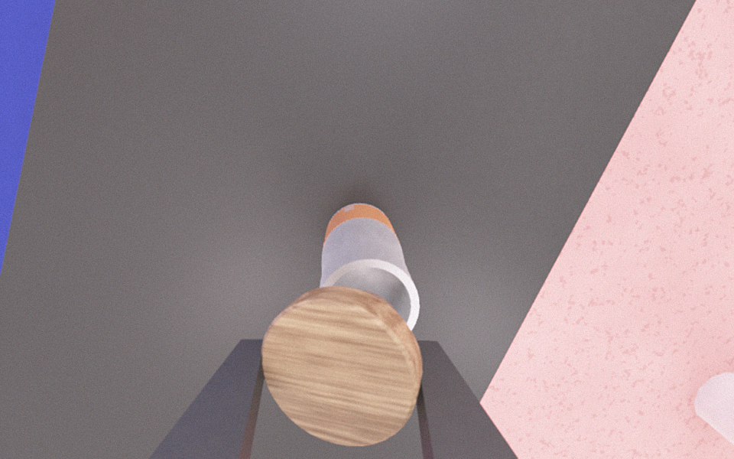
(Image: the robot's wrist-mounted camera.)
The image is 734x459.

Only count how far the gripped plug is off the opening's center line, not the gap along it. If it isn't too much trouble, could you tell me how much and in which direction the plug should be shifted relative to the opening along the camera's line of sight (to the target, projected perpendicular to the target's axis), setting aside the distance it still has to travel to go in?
0.7 mm away from the camera

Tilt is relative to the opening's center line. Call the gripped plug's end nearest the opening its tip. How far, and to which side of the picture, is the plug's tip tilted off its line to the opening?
19° to the right

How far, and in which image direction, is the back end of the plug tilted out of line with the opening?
19° to the left

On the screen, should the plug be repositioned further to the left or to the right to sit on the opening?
It should be repositioned further to the right.
